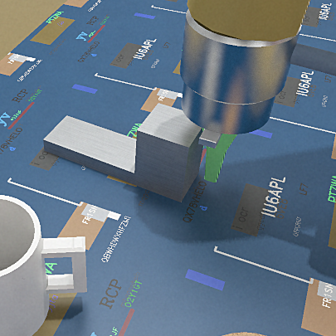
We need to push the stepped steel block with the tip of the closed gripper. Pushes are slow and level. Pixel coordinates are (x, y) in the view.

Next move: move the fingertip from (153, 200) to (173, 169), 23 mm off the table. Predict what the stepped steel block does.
It slides, and turns counterclockwise by about 10° (seen from above).
